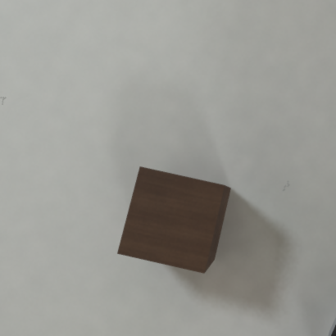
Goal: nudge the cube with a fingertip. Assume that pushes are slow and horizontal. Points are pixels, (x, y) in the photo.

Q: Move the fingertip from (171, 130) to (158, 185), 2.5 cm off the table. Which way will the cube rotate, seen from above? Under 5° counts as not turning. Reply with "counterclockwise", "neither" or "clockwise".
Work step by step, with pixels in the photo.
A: In the photo, it goes mostly down.
The center of mass is at (180, 217).
The push's line passes left of the center of mass.
Pushing down, left of the center of mass, turns it counterclockwise.
Answer: counterclockwise
